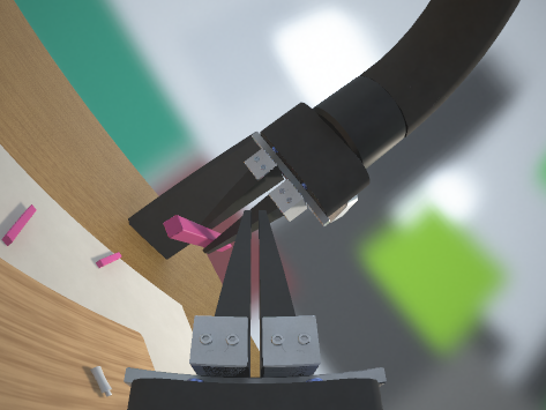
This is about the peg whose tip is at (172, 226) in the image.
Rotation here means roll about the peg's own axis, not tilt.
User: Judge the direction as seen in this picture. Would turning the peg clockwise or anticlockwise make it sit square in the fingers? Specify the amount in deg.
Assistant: anticlockwise, 9°
